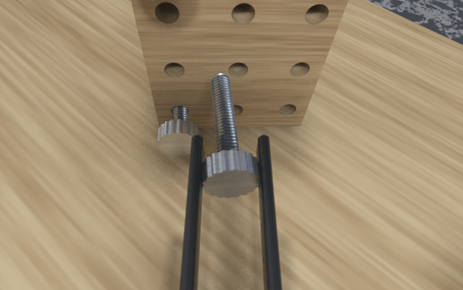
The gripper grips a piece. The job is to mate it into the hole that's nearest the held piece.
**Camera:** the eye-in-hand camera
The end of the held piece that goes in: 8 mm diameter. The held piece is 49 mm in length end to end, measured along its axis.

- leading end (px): (220, 80)
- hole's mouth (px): (238, 70)
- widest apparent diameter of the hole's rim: 20 px
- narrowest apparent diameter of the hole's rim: 15 px
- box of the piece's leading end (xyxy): [211, 72, 229, 86]
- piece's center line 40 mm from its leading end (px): (229, 162)
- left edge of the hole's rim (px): (228, 70)
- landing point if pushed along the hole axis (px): (219, 67)
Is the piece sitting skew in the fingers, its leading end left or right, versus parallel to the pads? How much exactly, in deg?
left, 5°
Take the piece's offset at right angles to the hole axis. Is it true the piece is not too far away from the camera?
Yes
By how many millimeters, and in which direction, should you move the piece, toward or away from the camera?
2.3 mm away from the camera
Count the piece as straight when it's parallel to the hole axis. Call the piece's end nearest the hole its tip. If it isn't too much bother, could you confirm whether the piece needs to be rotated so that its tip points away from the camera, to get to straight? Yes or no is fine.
No
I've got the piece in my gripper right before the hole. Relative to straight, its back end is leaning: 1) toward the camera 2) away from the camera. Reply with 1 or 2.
1
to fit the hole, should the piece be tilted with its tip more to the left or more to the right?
right
